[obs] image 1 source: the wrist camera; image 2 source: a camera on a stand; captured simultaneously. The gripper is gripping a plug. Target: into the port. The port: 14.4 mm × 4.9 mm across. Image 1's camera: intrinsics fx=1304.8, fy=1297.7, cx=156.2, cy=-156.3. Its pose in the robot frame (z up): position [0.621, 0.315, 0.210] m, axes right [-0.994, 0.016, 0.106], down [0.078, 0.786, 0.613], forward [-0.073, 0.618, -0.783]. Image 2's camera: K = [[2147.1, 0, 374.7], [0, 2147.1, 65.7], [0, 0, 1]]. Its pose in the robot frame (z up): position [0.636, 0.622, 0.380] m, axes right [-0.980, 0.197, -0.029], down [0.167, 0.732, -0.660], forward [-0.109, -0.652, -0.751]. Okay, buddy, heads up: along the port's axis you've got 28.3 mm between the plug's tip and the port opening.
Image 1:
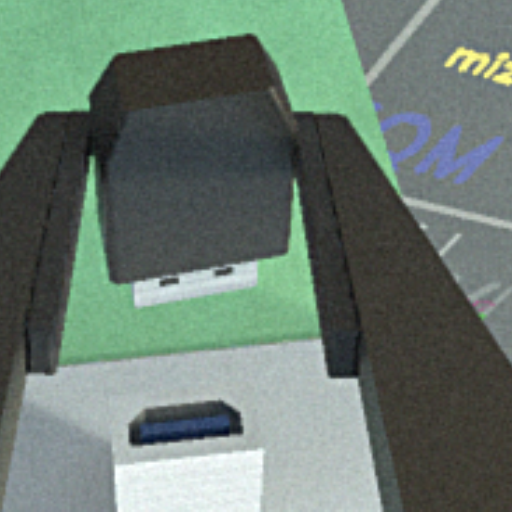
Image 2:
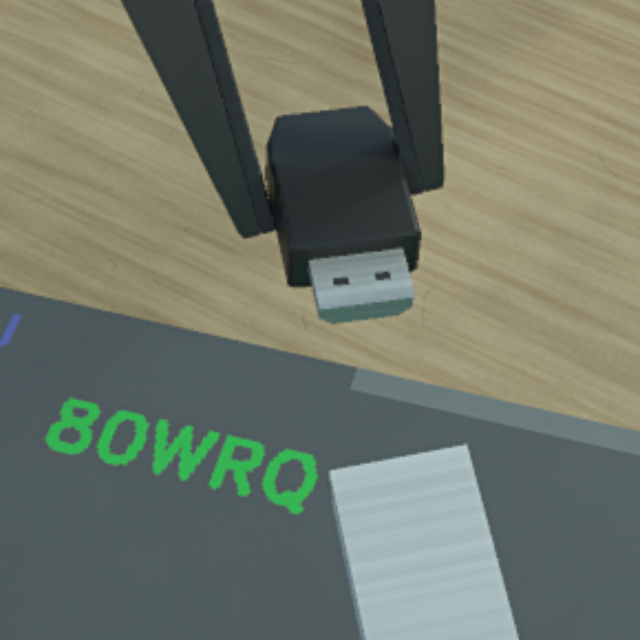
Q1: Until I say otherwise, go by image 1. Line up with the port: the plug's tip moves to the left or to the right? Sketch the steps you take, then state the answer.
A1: Leading end at (192, 281), port at (184, 422)
Gap along the axis ≈ 28.3 mm
Pushed straight in, it lands at (191, 408)
Its miss has a component of 7.2 px to the right
Scale that way ≈ 7.87 px/mm
Offset = 7.2 / 7.87 = 0.9 mm
=> left
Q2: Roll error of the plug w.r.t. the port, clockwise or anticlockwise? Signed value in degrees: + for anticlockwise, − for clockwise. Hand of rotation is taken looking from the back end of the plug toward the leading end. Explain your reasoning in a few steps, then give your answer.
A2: Across its leading end, its midline runs from (131, 292) to (251, 270)
Matched to the port, that would run from (131, 287) to (252, 275)
So it's rolled about 5° anticlockwise
=> 5
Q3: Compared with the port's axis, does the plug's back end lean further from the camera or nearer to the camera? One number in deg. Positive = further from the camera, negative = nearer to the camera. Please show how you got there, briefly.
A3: Leading end at (192, 281)
30 mm back along its center line: (192, 108)
If it were straight, that would be at (192, 108)
The difference has a component of 0.0 px further from the camera
At about 7.74 px/mm, that's 0.0 / 7.74 = 0.0 mm
Its back end leans asin(0.0 / 30) = 0° that way
=> 0
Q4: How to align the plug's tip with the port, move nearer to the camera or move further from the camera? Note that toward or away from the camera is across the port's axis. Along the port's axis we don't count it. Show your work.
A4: Image 1: leading end at (192, 281), port at (184, 422)
Image 2: leading end at (366, 311), port at (399, 475)
Let g be the gap along the axis, d the offset away from image 1's camera, and s the offset to the right in image 1
s ≈ 0.9 mm
In image 1 it looks 14.8 mm out along the axis: 0.47 g + 0.88 d = 14.8
In image 2 it looks 23.6 mm out along the axis: 0.87 g - 0.5 d + 0.01 s = 23.6
Solving: g = 28.1 mm, d = 1.8 mm
=> nearer
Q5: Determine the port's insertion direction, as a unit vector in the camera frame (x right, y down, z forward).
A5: [0.02, 0.79, 0.62]
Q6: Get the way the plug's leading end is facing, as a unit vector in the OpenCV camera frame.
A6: [0.02, 0.79, 0.62]
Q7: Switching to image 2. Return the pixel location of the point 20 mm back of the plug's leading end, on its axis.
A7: (340, 204)
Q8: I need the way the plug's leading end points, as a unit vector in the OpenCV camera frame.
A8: [0.20, 0.73, -0.65]
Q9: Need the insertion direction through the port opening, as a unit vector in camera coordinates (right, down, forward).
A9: [0.20, 0.73, -0.65]
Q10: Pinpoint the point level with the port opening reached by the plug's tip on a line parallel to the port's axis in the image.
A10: (407, 480)
